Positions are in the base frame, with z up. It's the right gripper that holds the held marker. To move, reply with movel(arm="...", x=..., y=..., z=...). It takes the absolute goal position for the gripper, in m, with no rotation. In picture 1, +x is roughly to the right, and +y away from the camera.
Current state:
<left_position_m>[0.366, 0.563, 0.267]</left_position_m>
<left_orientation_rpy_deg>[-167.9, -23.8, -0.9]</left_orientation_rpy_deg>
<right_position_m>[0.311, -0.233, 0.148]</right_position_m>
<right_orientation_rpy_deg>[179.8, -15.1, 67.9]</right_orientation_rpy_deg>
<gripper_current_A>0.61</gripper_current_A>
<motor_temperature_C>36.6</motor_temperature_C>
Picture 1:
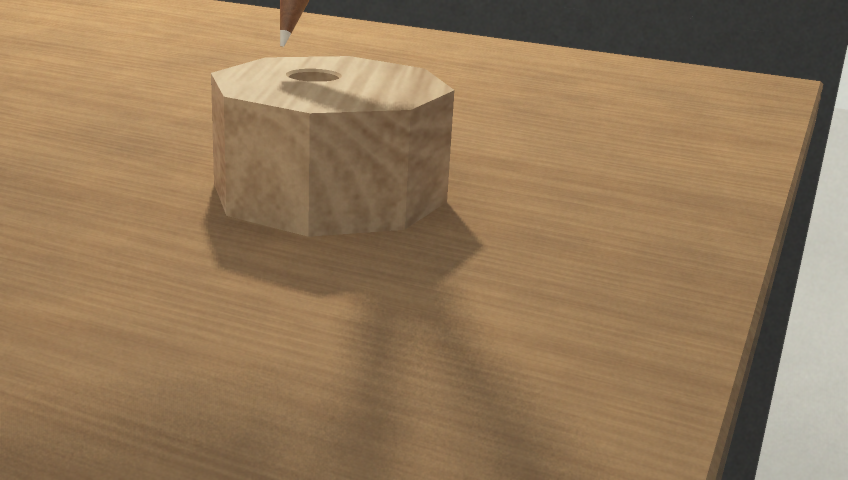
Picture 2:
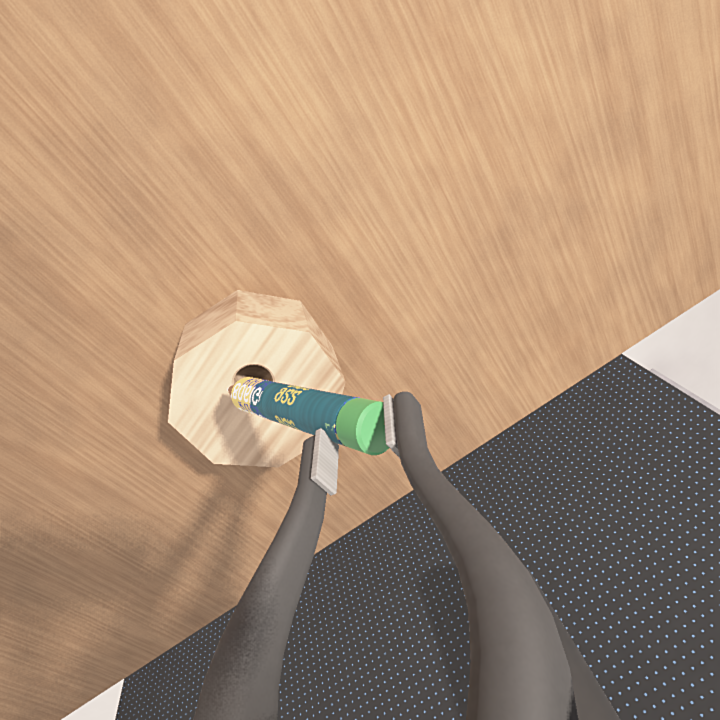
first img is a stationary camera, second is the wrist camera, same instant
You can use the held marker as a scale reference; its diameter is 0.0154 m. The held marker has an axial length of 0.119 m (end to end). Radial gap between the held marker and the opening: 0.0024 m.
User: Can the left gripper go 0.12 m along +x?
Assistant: movel(arm="left", x=0.486, y=0.563, z=0.267)
